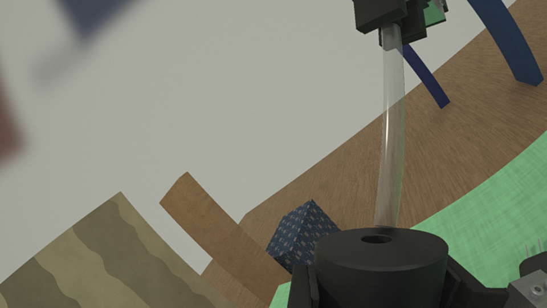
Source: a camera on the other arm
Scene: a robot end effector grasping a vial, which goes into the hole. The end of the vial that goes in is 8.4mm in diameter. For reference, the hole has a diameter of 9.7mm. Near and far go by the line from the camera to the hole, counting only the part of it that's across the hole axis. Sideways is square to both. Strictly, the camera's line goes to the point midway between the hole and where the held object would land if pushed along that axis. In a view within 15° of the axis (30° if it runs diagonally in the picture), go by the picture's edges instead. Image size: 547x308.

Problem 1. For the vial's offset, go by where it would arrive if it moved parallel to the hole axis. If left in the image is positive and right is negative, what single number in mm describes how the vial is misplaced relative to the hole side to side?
-2.4 mm
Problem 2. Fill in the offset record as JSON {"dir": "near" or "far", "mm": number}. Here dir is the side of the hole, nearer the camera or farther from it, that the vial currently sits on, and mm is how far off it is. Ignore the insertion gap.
{"dir": "far", "mm": 11.6}
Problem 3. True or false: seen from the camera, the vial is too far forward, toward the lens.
False
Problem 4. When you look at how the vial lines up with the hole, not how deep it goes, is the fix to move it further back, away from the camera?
No
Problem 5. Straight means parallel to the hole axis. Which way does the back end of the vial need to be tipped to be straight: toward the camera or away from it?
The back end needs to be tipped toward the camera.
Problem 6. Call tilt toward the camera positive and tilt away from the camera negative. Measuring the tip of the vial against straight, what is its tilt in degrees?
+7°
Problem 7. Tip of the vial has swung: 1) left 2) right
1
